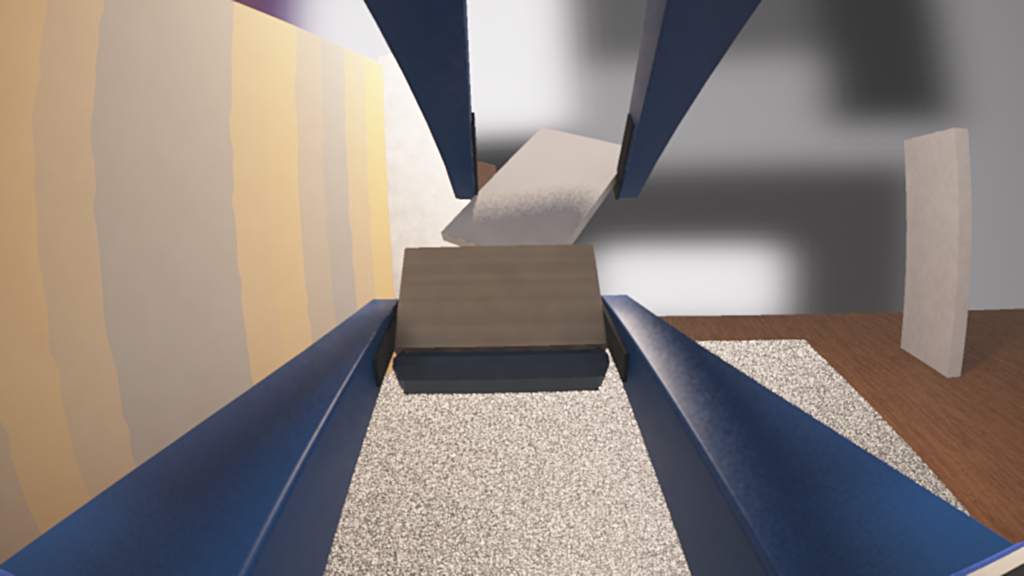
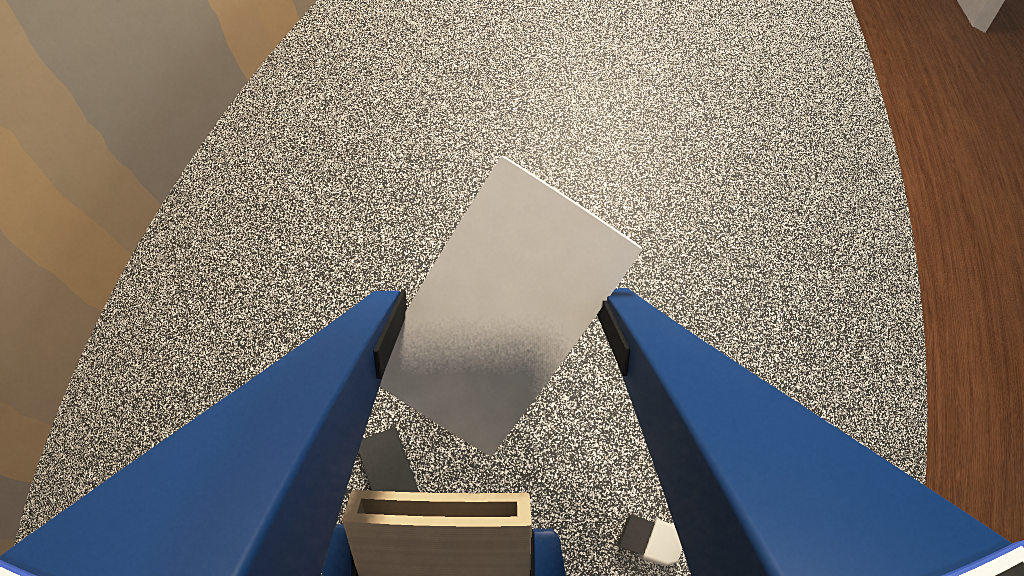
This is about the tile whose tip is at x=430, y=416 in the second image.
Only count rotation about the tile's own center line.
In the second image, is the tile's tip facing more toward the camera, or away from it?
Away
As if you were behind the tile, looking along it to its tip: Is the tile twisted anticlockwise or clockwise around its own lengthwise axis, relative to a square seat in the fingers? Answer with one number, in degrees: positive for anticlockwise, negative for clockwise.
-9
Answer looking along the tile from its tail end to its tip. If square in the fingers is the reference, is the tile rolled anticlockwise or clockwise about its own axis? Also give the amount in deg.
Clockwise, 9°
